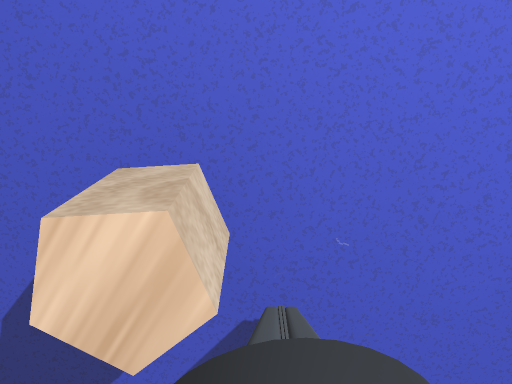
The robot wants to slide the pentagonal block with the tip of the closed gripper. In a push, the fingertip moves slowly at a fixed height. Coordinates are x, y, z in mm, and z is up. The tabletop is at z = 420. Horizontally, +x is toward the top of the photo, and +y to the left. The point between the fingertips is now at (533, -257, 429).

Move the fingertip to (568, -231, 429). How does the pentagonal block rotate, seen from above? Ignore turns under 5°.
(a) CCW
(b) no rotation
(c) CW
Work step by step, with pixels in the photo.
The push goes from (280, 327) to (196, 223).
In the photo, it goes mostly up.
The center of mass is at (146, 247). Projected to the push's height, it's at (158, 229).
The push's line passes right of the center of mass.
Pushing up, right of the center of mass, turns it counterclockwise.
Answer: a

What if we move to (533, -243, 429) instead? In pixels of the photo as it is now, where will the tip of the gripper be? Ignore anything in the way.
(236, 326)
